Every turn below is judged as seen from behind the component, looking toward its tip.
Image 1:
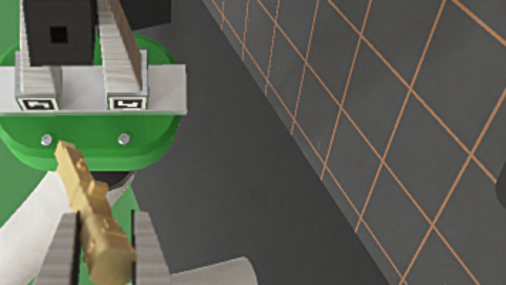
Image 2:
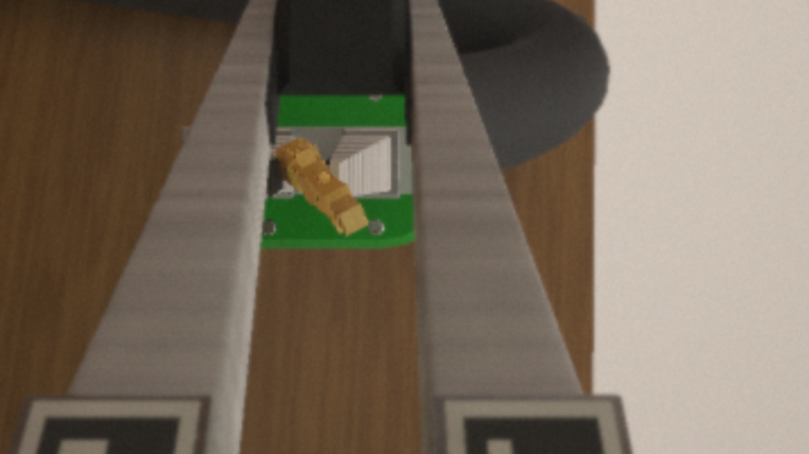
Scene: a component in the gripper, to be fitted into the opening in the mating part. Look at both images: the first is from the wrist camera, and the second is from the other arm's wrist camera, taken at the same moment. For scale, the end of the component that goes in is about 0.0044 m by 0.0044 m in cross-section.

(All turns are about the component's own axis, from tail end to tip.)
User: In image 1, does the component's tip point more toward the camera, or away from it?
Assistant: away
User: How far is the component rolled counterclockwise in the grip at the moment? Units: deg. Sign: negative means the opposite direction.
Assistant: -23
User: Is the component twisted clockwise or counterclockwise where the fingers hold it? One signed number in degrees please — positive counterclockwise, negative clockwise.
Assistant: -23
